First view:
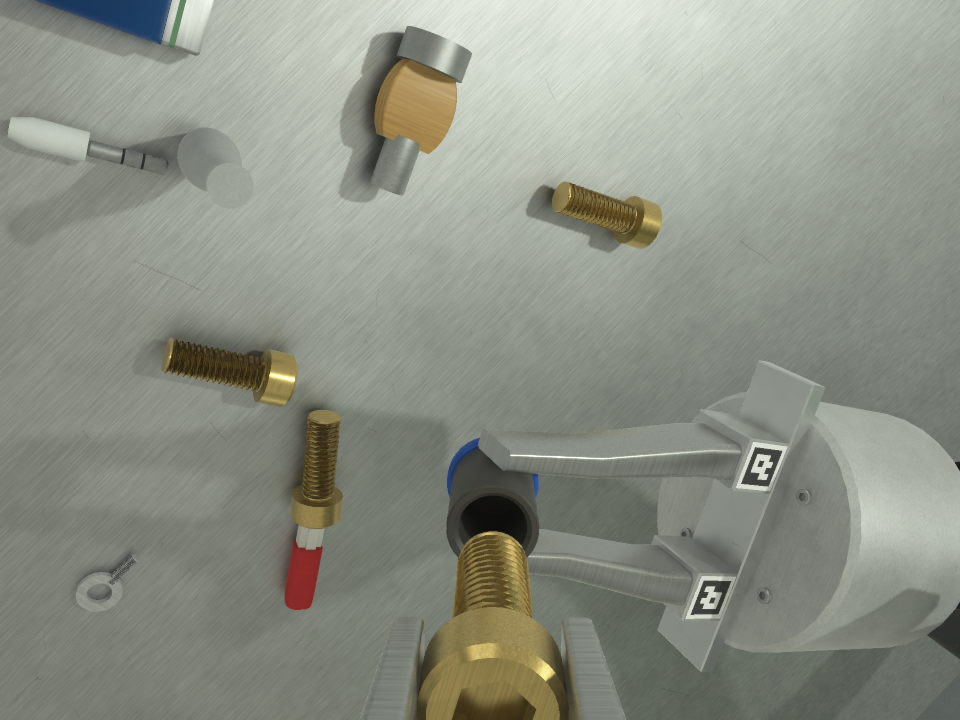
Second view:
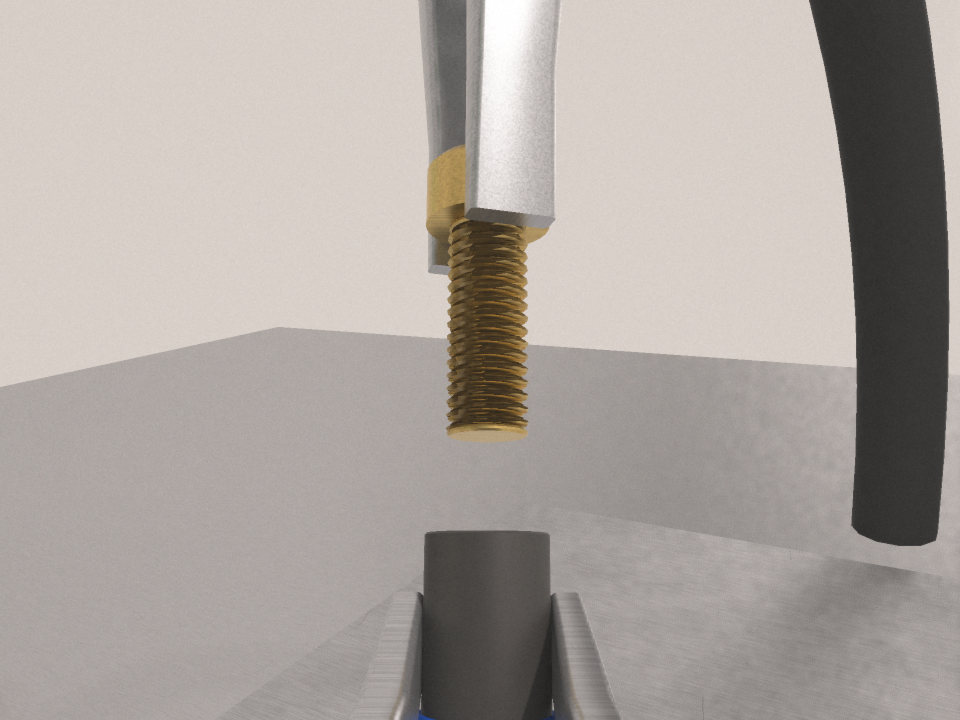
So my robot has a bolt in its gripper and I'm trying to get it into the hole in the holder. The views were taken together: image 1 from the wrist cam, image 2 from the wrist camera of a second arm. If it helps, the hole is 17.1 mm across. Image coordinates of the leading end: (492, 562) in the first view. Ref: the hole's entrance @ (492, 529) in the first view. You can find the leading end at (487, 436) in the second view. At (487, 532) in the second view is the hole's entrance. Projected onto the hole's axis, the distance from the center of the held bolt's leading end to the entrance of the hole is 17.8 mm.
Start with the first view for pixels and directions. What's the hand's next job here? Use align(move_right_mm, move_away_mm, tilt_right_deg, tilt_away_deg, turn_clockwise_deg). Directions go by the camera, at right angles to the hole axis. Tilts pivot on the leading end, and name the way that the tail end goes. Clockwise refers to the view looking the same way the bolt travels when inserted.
align(0.0, 0.0, 0, 0, 0)
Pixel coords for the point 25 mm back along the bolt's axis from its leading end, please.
(492, 619)
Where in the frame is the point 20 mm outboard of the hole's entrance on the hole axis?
(492, 566)
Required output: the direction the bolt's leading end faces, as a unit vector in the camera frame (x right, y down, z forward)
[0.01, -0.22, 0.98]
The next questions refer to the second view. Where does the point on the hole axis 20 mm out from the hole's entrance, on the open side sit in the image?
(487, 425)
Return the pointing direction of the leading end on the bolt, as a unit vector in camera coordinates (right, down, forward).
[0.00, 0.97, -0.24]
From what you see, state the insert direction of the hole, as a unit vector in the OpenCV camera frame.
[0.00, 0.97, -0.24]
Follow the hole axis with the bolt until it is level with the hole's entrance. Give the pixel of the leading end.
(487, 532)
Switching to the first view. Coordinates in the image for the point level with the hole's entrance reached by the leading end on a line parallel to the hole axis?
(492, 529)
